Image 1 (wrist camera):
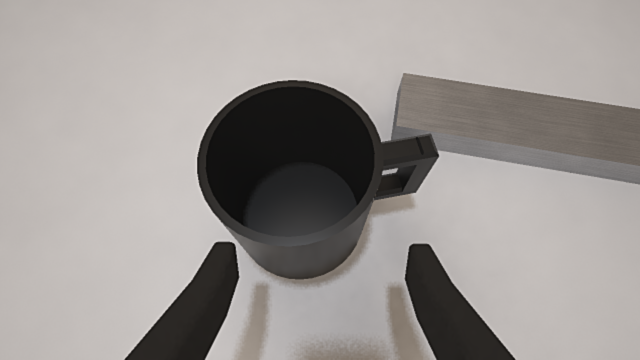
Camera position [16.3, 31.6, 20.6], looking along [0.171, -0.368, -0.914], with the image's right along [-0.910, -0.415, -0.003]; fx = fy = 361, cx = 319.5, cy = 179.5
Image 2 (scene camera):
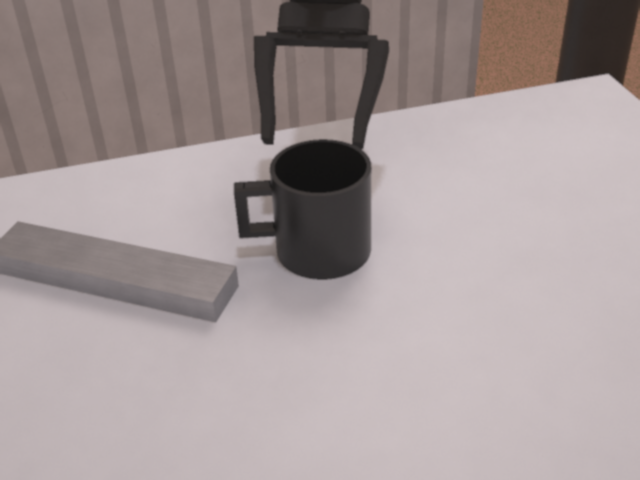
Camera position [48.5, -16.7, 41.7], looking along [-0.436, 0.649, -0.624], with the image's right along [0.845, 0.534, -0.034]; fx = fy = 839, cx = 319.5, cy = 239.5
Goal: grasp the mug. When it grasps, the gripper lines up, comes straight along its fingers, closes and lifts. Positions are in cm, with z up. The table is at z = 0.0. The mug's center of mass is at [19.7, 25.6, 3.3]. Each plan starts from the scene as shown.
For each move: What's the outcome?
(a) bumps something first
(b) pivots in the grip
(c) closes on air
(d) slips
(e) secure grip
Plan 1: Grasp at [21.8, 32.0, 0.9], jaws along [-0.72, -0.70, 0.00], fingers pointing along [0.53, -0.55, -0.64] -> a
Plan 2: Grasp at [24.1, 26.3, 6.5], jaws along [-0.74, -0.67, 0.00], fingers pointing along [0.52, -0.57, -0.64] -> e
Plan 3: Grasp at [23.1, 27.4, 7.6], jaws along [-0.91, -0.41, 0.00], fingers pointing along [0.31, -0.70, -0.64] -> e
